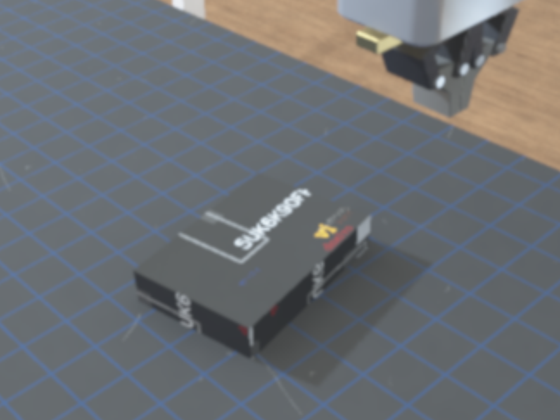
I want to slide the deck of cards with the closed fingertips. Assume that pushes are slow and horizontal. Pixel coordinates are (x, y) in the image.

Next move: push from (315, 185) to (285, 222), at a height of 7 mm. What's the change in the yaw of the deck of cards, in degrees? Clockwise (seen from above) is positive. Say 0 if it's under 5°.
0
